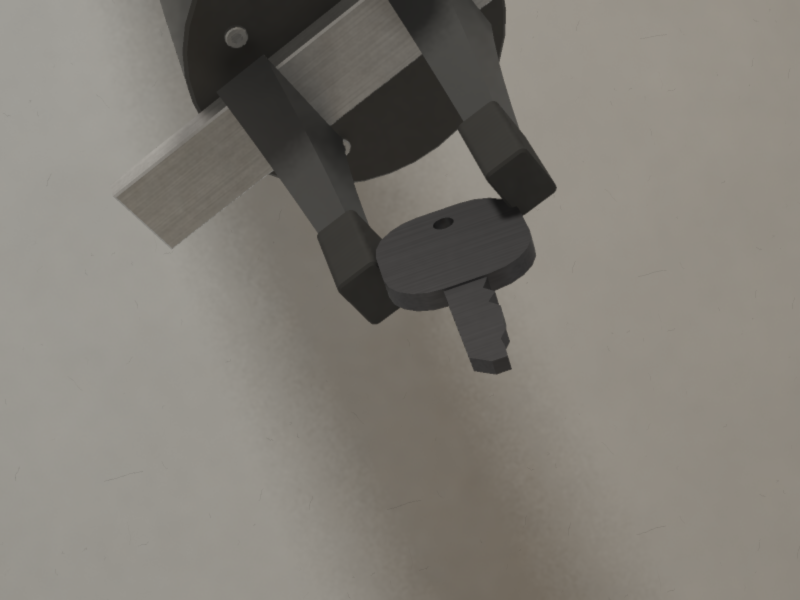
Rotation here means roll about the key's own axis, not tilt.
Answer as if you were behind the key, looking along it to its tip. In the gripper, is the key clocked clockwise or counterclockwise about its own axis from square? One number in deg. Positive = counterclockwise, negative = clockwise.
20

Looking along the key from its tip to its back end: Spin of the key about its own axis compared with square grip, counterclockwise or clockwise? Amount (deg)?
20° clockwise
